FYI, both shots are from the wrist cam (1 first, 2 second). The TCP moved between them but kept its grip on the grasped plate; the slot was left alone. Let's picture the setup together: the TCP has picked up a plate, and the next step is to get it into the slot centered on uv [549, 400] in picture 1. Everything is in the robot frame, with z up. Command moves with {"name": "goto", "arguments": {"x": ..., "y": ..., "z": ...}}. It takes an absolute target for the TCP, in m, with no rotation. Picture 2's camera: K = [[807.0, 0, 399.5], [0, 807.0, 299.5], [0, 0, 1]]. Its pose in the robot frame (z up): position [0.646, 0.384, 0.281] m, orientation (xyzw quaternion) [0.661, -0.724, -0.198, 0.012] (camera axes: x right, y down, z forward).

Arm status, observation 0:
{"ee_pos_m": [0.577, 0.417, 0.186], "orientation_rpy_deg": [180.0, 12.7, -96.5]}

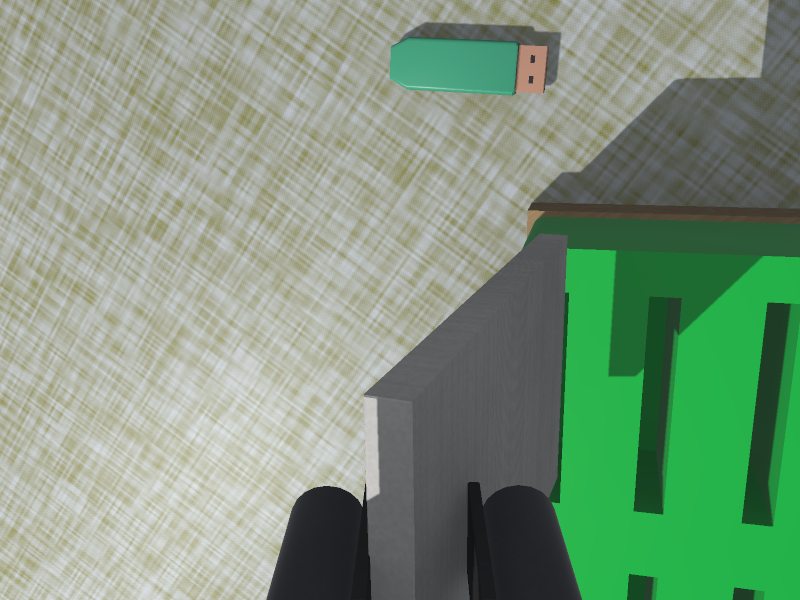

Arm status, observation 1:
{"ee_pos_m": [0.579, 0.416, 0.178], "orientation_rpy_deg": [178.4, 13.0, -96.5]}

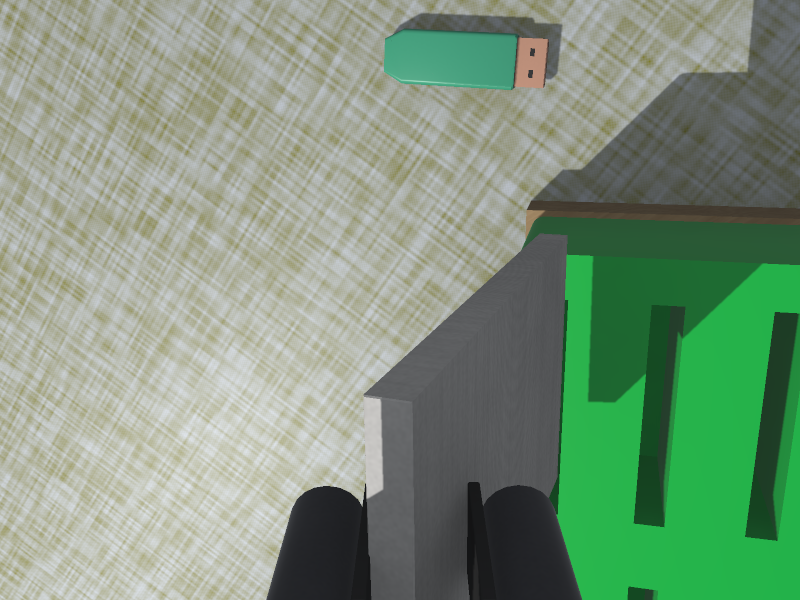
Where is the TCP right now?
[0.579, 0.416, 0.178]
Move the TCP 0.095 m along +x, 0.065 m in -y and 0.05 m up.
{"name": "goto", "arguments": {"x": 0.674, "y": 0.351, "z": 0.228}}
